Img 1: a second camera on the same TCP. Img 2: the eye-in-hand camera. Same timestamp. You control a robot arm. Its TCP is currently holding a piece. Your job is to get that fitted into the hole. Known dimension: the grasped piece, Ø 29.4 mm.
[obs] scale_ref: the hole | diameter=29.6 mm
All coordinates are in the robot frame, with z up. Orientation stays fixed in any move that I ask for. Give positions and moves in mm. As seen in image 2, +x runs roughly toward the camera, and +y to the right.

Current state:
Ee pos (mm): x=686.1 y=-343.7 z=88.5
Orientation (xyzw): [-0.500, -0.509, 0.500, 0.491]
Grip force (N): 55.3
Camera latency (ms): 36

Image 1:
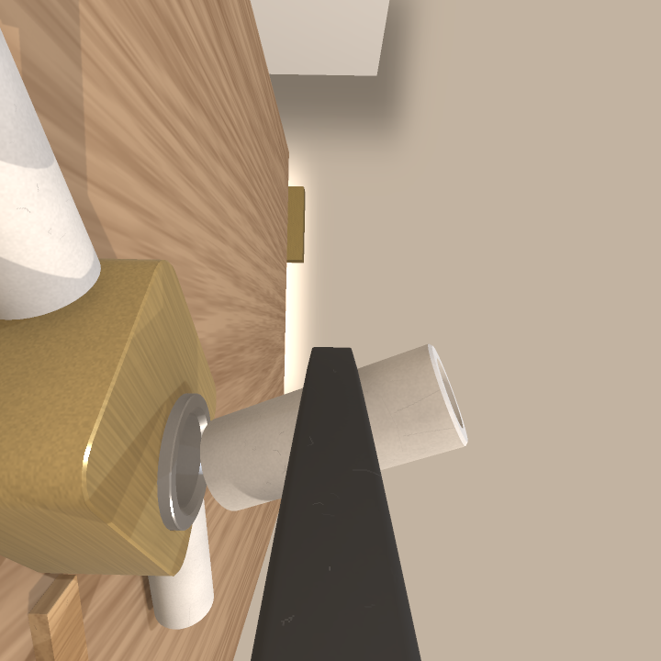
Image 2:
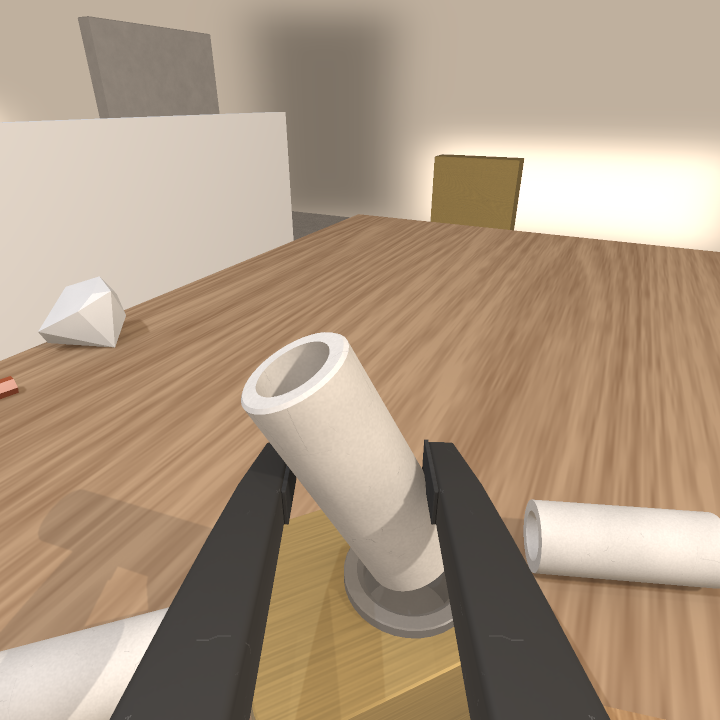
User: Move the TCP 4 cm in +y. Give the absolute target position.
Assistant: x=686.1 y=-303.7 z=88.5
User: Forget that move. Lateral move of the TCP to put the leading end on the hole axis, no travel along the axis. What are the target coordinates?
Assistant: x=685.0 y=-343.7 z=88.5
